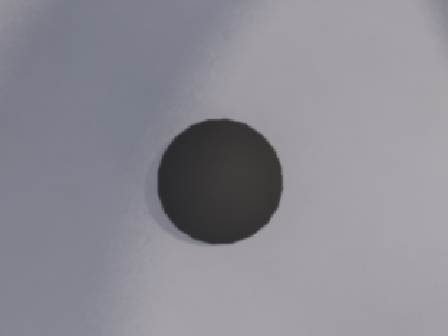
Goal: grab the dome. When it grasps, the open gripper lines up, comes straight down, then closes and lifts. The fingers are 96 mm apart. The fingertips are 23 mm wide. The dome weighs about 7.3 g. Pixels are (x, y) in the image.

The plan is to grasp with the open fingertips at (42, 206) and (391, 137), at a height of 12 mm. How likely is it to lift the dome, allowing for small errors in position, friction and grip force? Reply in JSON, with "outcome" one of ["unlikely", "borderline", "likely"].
{"outcome": "borderline"}
